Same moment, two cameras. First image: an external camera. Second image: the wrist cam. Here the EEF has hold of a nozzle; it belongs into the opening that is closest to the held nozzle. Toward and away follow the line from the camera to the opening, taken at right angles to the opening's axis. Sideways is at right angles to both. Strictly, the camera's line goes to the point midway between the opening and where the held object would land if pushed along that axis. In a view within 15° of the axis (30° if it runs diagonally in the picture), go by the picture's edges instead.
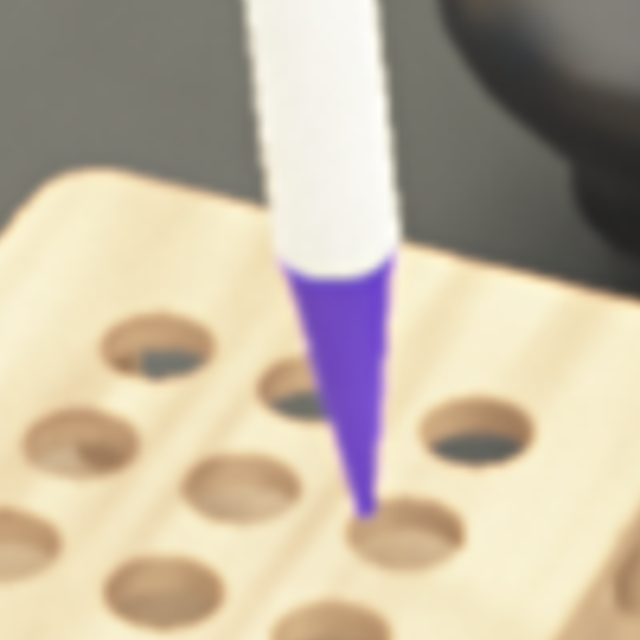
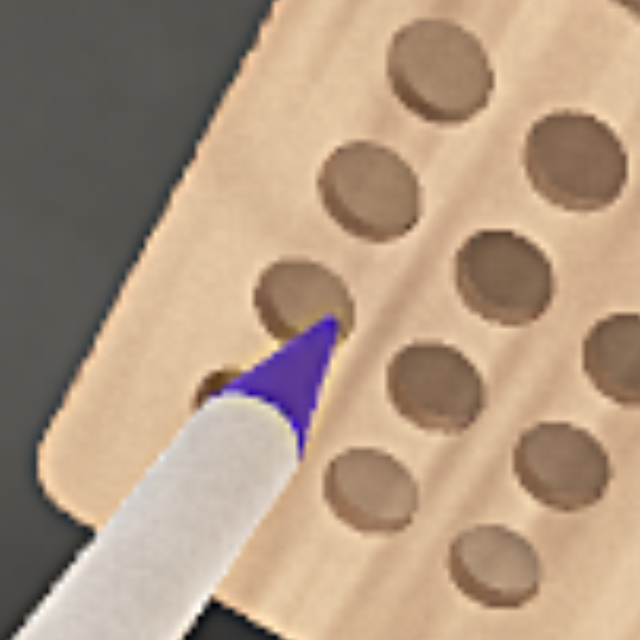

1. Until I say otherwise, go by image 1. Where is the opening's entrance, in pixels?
(405, 533)

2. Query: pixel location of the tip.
(365, 510)

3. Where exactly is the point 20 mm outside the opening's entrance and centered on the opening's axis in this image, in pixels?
(401, 288)

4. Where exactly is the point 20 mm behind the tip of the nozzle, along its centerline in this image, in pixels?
(339, 267)

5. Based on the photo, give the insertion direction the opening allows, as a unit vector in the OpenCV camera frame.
[0.04, 0.90, 0.43]

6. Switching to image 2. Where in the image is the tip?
(330, 325)

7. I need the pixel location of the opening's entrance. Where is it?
(304, 306)

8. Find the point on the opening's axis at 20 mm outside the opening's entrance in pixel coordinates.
(207, 407)

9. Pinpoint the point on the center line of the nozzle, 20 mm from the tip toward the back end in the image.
(253, 430)

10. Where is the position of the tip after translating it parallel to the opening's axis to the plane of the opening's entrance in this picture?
(337, 318)

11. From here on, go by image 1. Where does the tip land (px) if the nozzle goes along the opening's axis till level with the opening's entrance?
(365, 529)

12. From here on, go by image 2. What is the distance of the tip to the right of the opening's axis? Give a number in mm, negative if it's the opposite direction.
2.5

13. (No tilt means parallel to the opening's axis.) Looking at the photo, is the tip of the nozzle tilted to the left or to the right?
To the left.

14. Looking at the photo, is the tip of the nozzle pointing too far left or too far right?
It's pointing too far left.
